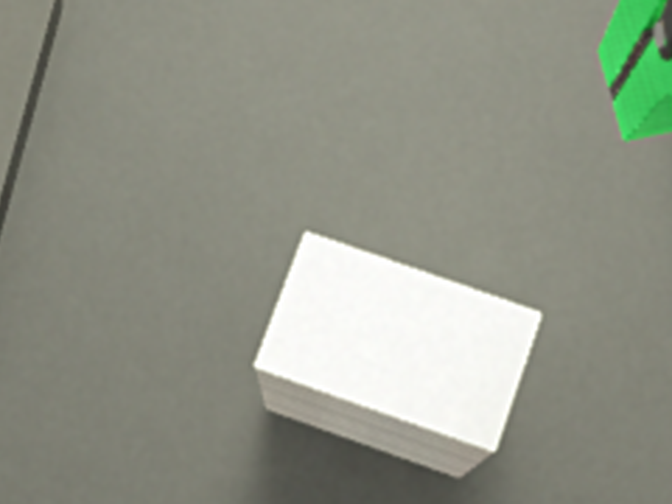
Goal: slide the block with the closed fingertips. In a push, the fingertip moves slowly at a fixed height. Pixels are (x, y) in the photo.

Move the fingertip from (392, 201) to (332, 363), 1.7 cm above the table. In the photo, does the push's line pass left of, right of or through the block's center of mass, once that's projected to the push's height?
Left of it

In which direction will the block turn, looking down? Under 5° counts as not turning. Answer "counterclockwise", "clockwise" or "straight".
counterclockwise
